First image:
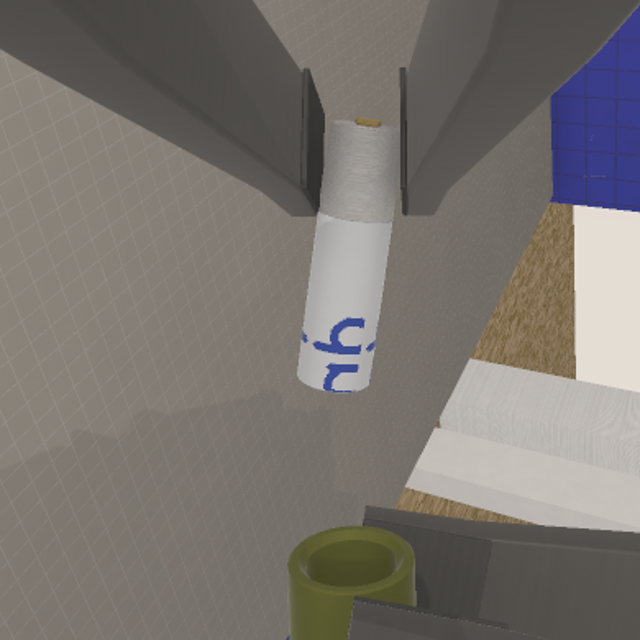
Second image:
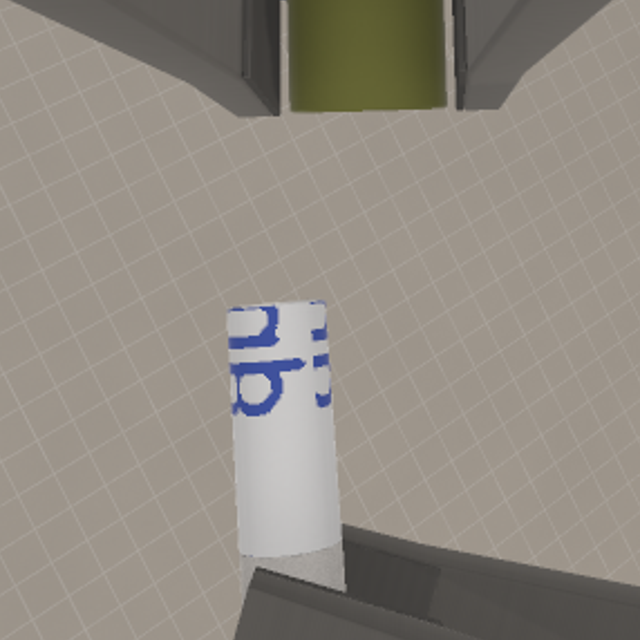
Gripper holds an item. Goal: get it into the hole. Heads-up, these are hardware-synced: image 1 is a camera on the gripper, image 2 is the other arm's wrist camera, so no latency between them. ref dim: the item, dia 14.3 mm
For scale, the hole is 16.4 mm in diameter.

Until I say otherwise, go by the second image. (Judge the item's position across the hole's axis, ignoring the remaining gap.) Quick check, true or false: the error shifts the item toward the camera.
False
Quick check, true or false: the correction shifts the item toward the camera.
True
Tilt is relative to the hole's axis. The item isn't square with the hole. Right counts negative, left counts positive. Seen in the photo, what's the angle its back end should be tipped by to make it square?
3°
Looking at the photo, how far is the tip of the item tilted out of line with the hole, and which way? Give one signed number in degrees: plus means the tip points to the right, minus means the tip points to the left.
-3°
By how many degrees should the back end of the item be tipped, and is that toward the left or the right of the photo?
3°, toward the left.
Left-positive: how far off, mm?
14.1 mm
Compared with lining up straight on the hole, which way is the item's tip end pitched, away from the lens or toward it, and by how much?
Away from the lens, 10°
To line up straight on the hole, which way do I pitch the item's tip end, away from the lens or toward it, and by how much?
Toward the lens, 10°
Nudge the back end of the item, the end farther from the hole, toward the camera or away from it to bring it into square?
Away from it
